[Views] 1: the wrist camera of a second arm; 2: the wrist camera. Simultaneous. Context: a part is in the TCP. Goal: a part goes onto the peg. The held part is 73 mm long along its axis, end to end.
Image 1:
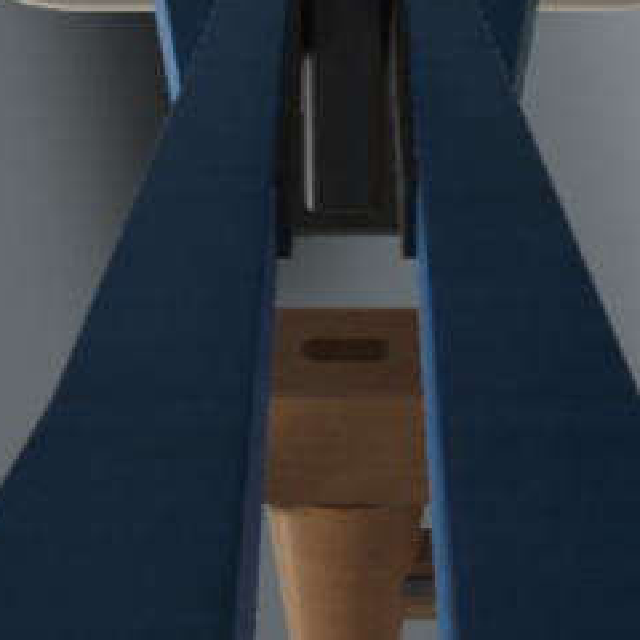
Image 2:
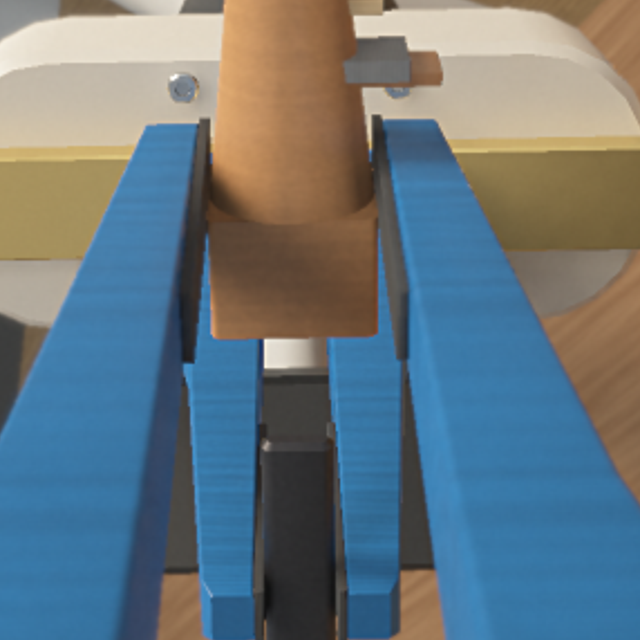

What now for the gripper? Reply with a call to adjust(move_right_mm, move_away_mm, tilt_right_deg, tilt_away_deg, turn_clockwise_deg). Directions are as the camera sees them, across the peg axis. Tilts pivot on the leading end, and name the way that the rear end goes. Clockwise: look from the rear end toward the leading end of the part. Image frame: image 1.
adjust(0.0, 5.1, 0, 0, 0)
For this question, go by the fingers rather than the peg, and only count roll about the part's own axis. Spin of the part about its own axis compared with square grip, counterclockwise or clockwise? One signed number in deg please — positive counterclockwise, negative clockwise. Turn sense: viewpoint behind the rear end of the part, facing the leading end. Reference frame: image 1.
0
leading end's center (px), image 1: [346, 349]
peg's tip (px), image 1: [346, 206]
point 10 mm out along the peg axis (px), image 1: [346, 307]
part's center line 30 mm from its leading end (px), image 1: [345, 616]
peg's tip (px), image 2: [297, 438]
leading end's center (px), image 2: [294, 310]
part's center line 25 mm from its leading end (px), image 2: [288, 42]
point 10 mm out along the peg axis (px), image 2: [295, 338]
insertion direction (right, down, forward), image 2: [0.02, 0.93, 0.36]
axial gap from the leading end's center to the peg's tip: 10 mm
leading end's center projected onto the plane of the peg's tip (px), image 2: [296, 404]
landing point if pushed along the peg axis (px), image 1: [346, 249]
